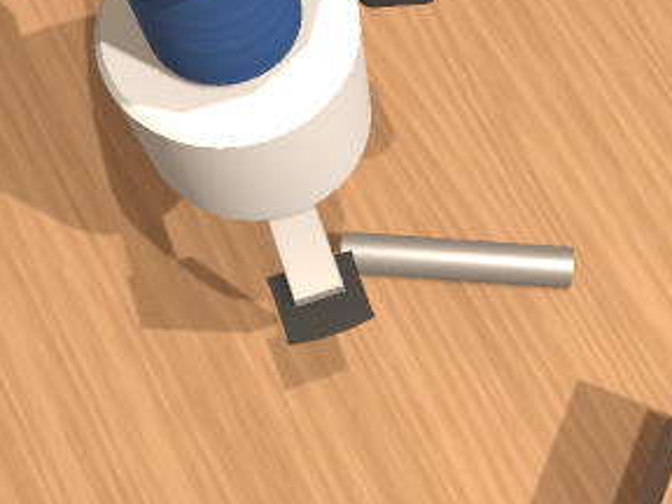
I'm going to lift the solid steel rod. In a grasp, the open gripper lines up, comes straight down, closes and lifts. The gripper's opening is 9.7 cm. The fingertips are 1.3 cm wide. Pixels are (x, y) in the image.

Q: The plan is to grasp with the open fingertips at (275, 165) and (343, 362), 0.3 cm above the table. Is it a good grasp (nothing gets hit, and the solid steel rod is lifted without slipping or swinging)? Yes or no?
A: No
